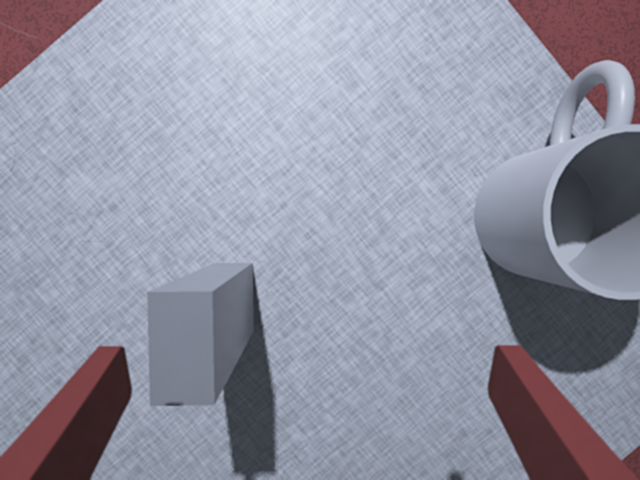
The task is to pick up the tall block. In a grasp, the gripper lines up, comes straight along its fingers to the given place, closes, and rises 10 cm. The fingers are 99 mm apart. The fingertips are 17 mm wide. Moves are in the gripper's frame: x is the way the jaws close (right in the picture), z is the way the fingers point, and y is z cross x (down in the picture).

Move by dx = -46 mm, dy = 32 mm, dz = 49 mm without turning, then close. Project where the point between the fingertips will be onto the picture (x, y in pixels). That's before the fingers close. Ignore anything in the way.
(195, 355)

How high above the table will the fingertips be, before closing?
88 mm

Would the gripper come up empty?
No.

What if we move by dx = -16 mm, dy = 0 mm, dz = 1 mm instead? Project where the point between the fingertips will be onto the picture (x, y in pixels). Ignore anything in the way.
(251, 366)

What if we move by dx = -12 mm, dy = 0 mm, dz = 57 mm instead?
(281, 274)

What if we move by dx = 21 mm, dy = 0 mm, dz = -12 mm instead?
(395, 399)

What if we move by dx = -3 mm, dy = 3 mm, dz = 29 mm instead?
(303, 320)

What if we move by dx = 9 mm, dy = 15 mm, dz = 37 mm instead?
(334, 337)

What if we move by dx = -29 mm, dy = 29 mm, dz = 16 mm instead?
(224, 408)

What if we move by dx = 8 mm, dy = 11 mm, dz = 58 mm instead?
(330, 297)

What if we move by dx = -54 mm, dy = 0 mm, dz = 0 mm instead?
(110, 368)
